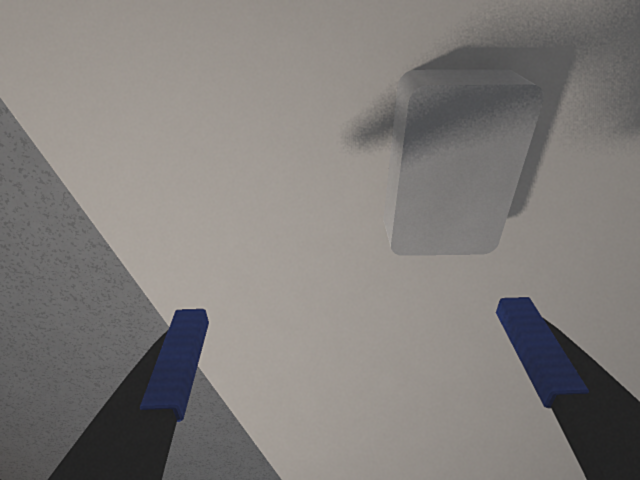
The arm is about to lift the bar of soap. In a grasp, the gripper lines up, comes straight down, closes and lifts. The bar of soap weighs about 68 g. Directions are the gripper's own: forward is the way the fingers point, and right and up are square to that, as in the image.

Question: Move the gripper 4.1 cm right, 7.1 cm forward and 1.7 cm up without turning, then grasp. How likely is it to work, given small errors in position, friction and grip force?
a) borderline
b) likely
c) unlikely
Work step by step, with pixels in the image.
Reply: Open fingertips: (326, 165) and (537, 158)
Their height above the table: 0.9 cm
Way in: clear.
The fingers overlap it by 1.4 cm from their tips.
Width at the pads: 4.9 cm
Once gripped, the pads press on it head-on.
Weight: about 68 g
Center of mass: (451, 169), 0.3 cm horizontally from the middle of where it's gripped
The pads can hold that.
Answer: b
